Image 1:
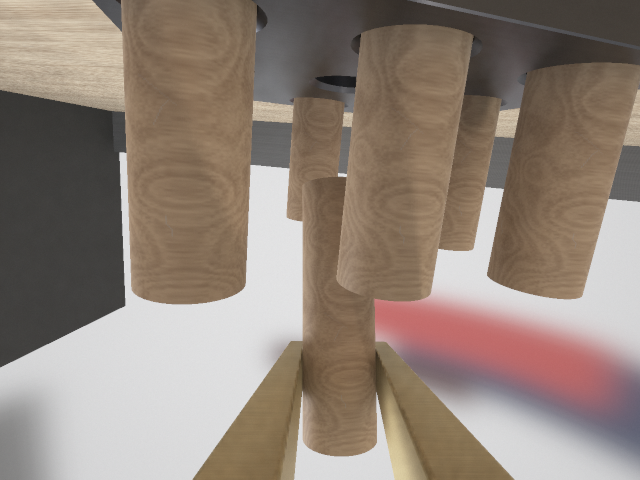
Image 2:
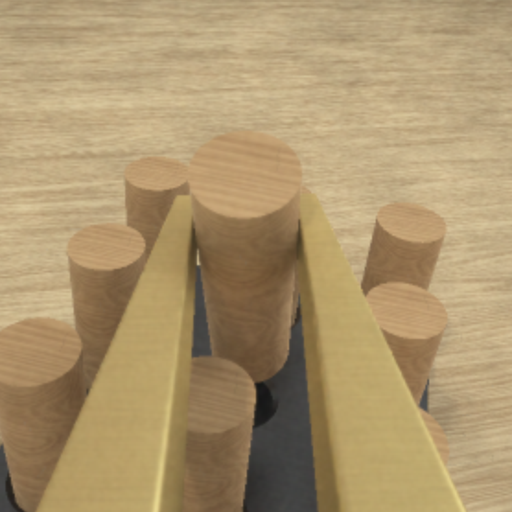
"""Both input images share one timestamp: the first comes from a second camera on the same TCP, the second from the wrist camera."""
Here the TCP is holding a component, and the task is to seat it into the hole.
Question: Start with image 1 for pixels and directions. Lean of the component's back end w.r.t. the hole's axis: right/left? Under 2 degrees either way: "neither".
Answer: Right

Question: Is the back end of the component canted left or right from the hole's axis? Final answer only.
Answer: Right

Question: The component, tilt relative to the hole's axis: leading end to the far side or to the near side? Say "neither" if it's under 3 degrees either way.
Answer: Far side

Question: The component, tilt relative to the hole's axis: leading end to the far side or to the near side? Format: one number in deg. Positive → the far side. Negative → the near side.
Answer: 18

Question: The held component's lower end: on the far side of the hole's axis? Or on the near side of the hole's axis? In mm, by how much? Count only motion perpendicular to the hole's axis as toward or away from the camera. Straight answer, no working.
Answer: Near side, 10 mm
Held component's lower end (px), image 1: (337, 186)
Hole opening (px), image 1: (349, 85)
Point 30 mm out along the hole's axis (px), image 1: (341, 165)
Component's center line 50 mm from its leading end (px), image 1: (338, 319)
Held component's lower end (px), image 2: (250, 346)
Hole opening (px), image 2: (238, 396)
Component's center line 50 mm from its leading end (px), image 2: (247, 268)
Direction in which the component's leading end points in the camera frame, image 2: [0.02, 0.59, 0.81]
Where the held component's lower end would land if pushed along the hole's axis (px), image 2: (242, 417)
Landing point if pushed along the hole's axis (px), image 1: (347, 79)
